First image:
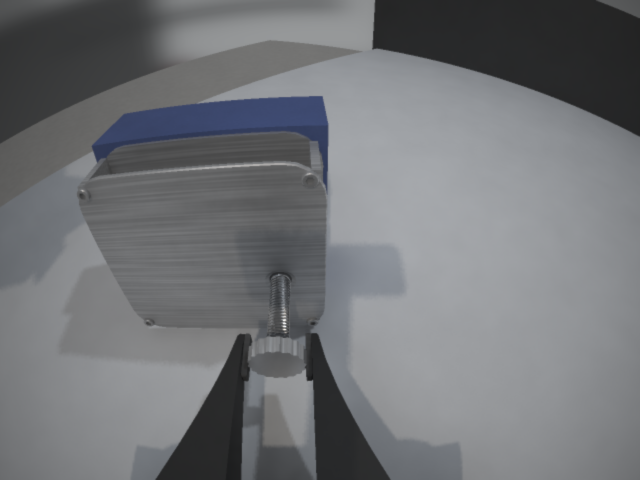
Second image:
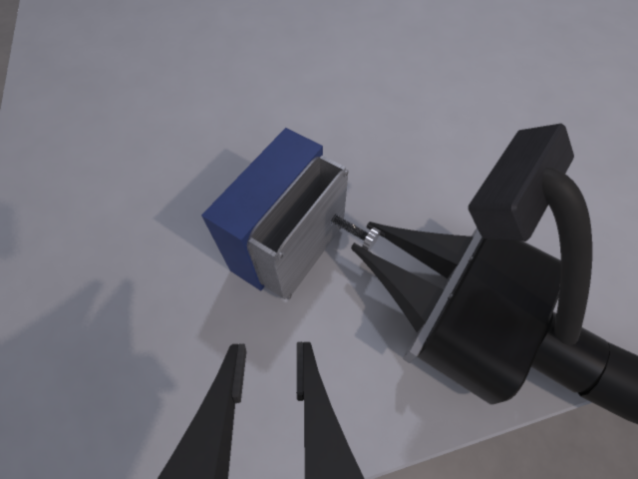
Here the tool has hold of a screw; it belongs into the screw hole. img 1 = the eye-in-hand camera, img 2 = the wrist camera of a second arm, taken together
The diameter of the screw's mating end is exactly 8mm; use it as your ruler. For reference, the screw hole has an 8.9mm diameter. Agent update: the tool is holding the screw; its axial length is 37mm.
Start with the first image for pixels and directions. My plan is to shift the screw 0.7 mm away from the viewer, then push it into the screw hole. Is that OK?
Yes. It's already straight, so go ahead.
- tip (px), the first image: [280, 280]
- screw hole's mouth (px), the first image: [280, 281]
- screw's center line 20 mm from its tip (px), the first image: [278, 322]
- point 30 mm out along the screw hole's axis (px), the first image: [278, 347]
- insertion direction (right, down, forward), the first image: [-0.06, -0.67, 0.74]
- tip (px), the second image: [334, 218]
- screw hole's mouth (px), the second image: [334, 219]
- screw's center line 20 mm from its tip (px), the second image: [355, 230]
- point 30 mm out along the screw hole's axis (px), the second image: [366, 236]
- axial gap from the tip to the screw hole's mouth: 0.2 mm
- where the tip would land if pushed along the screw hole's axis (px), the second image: [334, 218]
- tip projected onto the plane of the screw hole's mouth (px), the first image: [280, 279]
